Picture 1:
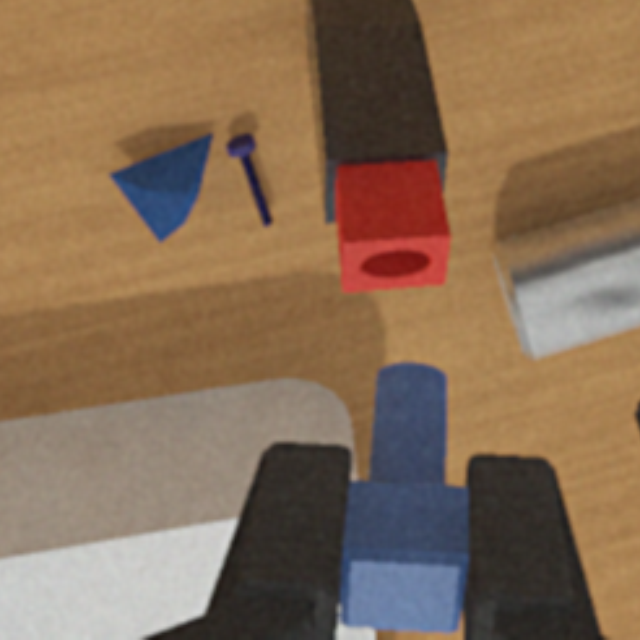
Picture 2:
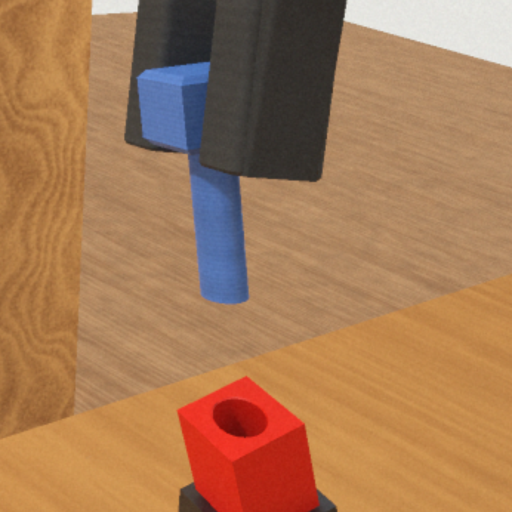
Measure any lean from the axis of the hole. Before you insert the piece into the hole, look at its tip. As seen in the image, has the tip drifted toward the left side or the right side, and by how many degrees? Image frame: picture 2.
The left side, 6 degrees
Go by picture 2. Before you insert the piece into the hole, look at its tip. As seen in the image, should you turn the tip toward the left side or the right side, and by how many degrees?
The right side, 6 degrees
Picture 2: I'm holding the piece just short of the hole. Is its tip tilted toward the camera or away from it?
Toward the camera.
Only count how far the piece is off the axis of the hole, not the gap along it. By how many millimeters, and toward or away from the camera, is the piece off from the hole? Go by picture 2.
0.9 mm away from the camera.
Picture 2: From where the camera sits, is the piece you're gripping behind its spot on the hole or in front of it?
Behind
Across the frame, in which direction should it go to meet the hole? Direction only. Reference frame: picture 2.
left
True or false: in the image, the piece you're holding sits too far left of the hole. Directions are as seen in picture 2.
False
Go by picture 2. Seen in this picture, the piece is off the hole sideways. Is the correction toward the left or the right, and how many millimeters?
Toward the left, 1.5 mm
